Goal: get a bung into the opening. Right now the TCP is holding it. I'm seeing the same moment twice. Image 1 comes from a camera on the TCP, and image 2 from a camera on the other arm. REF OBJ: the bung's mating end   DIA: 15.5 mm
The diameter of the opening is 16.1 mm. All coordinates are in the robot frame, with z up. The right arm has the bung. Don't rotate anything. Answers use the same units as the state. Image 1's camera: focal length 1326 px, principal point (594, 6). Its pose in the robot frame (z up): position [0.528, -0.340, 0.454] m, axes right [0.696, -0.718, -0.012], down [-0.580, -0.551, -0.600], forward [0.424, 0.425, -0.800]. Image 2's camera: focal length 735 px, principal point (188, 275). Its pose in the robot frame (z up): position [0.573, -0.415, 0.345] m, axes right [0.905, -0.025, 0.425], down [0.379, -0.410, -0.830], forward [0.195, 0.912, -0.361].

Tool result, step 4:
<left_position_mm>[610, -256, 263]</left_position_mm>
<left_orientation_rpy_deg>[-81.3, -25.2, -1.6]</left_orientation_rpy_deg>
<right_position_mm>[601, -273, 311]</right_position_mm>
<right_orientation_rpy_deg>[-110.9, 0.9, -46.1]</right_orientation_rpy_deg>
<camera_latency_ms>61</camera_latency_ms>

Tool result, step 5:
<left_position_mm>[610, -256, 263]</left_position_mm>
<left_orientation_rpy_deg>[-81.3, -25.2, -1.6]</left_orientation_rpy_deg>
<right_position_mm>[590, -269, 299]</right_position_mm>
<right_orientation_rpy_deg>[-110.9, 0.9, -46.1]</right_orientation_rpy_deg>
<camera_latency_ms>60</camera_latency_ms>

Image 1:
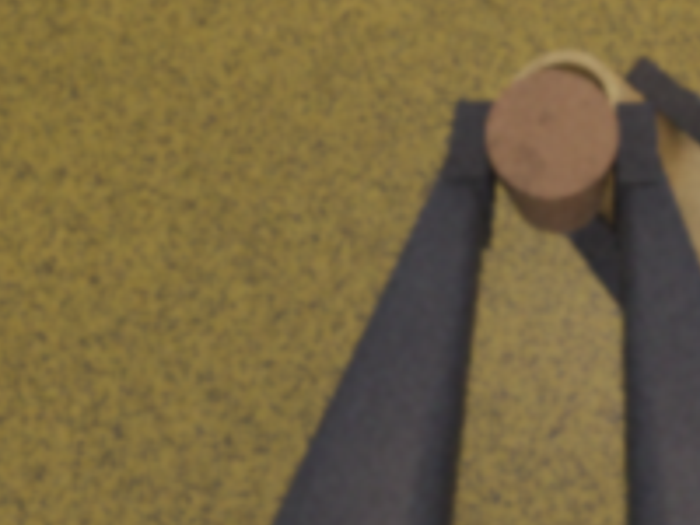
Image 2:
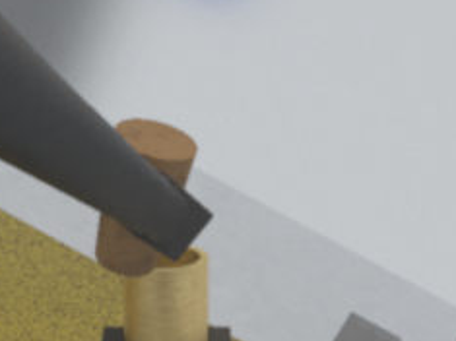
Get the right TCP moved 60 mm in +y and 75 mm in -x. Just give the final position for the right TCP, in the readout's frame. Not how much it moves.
[515, -209, 299]

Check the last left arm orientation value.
[-81.3, -25.2, -1.6]

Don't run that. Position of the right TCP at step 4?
[601, -273, 311]

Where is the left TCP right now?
[610, -256, 263]
